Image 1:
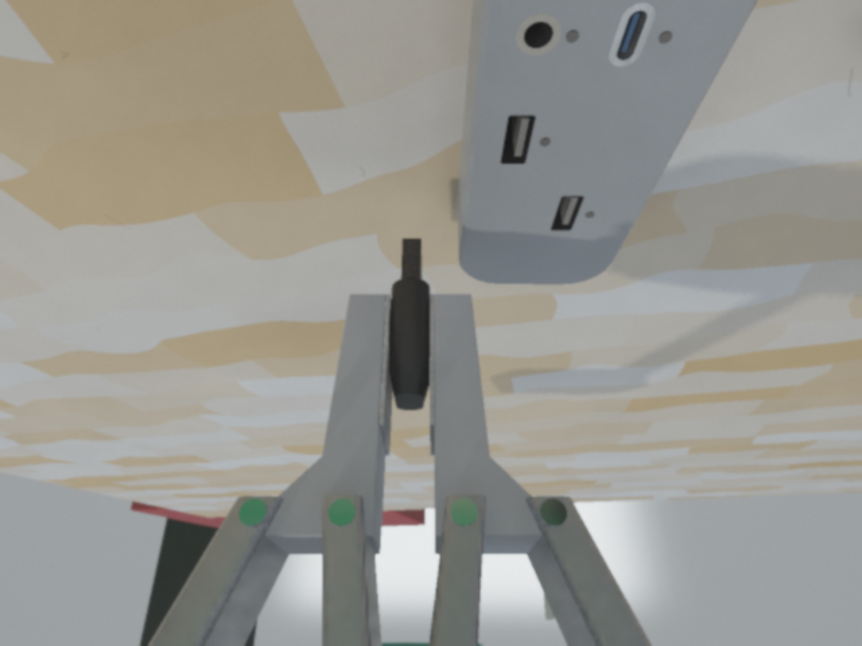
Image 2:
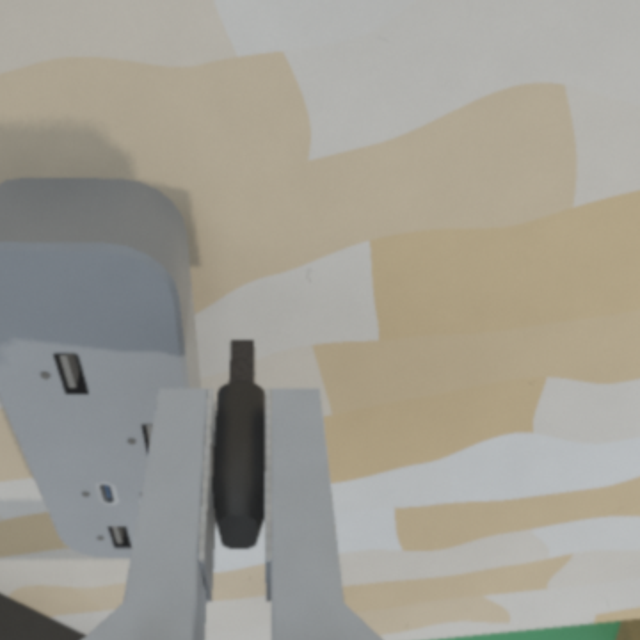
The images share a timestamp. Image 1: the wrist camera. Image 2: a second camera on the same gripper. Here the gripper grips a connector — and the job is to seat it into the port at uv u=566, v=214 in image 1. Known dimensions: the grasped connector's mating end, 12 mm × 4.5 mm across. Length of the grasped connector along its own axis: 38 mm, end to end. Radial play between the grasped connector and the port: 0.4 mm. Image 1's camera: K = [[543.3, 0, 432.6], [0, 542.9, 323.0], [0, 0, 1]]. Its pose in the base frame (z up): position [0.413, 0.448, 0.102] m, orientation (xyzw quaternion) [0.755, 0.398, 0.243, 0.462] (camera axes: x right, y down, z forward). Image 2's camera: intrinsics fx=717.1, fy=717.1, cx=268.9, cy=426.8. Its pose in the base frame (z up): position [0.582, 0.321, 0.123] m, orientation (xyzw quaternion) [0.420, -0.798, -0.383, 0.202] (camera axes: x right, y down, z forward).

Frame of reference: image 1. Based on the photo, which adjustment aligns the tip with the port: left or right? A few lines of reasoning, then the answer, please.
Tip at (412,252), port at (566,214)
Gap along the axis ≈ 4.6 mm
Pushed straight in, it lands at (412,236)
Its miss has a component of 154.5 px left
Scale that way ≈ 4.18 px/mm
Offset = 154.5 / 4.18 = 37.0 mm
Answer: right
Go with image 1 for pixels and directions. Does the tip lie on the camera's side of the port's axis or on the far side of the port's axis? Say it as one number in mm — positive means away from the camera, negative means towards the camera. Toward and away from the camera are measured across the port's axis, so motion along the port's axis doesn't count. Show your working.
Image 1: tip at (412,252), port at (566,214)
Image 2: tip at (243,361), port at (71,374)
Let g be the gap along the axis, d the offset away from image 1's camera, and s the offset to the right in image 1
s ≈ -37.0 mm
In image 1 it looks 2.4 mm out along the axis: 0.8 g + 0.6 d + 0.11 s = 2.4
In image 2 it looks -10.3 mm out along the axis: 0.75 g - 0.58 d + 0.3 s = -10.3
Solving: g = 4.6 mm, d = 4.6 mm
Answer: 4.6
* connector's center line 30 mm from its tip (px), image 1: (410,365)
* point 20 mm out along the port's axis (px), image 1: (576,287)
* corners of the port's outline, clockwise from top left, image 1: (561,195), (584,196), (571,230), (549,230)
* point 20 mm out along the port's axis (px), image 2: (53,451)
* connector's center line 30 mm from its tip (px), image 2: (239,489)
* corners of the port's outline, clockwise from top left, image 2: (52,353), (78,353), (89,395), (65,394)
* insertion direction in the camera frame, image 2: [0.00, -0.78, 0.62]
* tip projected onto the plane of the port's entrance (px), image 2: (243,344)
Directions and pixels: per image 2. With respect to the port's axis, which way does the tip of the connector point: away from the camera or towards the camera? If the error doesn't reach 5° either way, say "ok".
ok
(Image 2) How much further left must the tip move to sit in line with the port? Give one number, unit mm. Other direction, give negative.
33.4
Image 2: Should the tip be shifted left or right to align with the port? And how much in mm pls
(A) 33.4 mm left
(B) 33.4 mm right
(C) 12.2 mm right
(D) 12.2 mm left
A
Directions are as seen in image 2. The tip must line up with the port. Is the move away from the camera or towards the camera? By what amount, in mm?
away, 16.4 mm
